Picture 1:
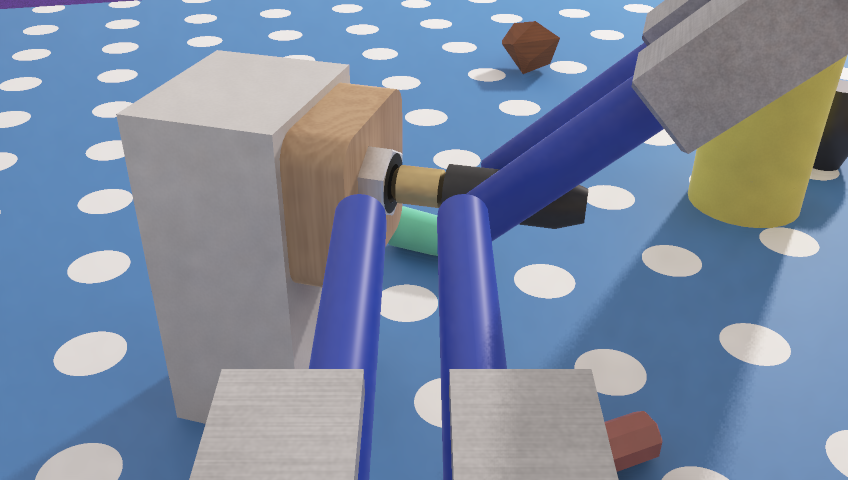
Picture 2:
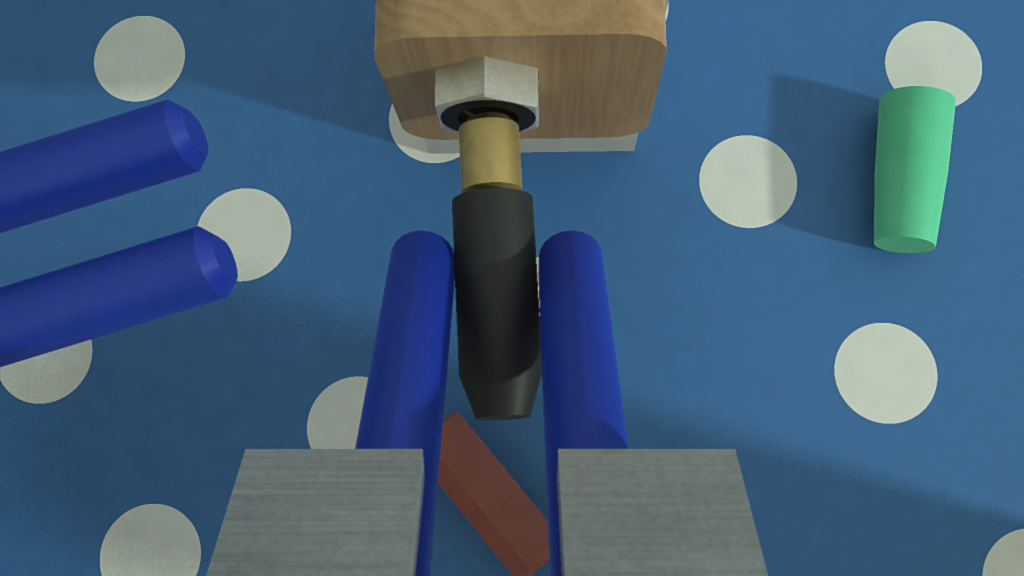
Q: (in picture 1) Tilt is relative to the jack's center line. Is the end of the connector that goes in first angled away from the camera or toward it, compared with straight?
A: toward
